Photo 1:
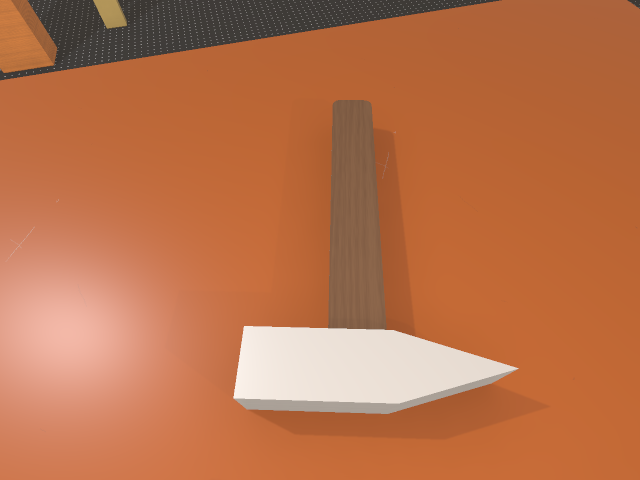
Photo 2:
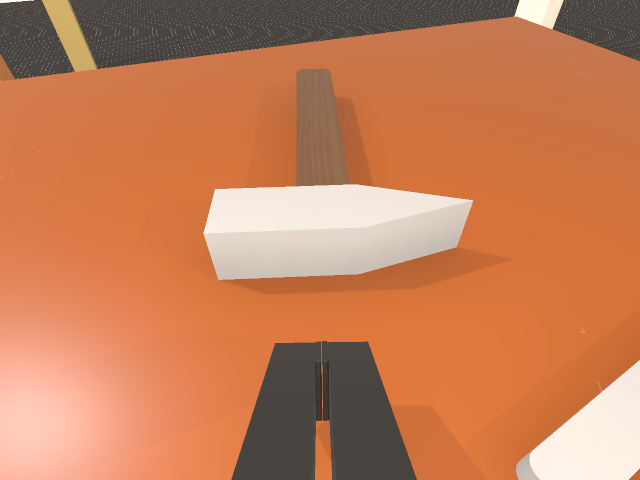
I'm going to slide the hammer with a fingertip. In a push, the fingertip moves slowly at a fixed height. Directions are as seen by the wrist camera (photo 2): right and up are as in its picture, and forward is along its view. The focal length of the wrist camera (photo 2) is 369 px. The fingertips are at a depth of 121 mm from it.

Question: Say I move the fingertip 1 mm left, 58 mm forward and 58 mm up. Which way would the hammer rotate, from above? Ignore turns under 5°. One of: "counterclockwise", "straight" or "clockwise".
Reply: straight

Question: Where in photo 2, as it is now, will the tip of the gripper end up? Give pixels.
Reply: (318, 207)

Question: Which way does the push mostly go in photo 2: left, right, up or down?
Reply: up

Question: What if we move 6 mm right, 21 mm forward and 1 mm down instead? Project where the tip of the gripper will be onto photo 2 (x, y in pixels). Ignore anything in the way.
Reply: (337, 352)

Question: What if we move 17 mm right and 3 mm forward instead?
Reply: (373, 364)

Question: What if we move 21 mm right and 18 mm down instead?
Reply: (385, 423)

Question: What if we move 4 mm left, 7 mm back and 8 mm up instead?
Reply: (309, 348)

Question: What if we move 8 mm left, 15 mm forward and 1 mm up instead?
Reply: (300, 350)

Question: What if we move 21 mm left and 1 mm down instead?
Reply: (257, 369)
